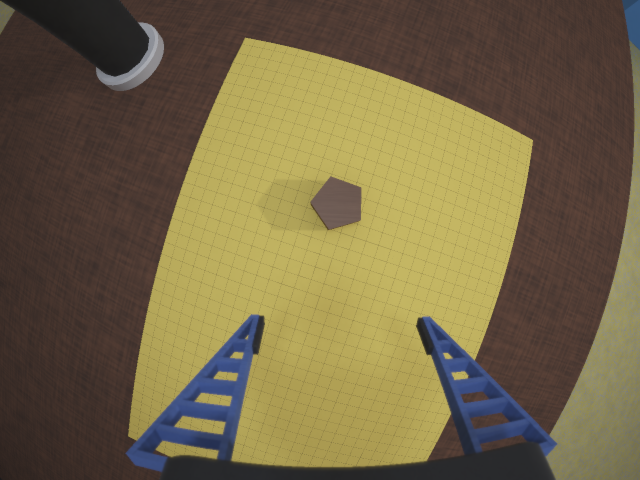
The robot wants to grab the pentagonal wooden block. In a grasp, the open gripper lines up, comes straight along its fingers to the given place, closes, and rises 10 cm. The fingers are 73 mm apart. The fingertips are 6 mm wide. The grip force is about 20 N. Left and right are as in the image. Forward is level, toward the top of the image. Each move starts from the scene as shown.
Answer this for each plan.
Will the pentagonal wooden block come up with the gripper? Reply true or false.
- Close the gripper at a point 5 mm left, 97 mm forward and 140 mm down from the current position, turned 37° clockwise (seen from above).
false
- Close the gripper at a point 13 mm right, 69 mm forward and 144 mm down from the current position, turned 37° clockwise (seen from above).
true
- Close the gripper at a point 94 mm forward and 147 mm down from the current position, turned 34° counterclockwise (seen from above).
false
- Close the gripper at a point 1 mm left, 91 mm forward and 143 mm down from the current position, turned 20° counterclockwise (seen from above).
false
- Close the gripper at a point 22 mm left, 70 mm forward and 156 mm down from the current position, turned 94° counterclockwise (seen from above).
false
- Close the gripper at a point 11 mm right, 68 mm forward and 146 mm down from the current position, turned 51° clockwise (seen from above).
true
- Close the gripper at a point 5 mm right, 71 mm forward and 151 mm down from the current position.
true
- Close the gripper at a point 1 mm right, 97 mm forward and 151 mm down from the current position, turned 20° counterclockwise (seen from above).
false
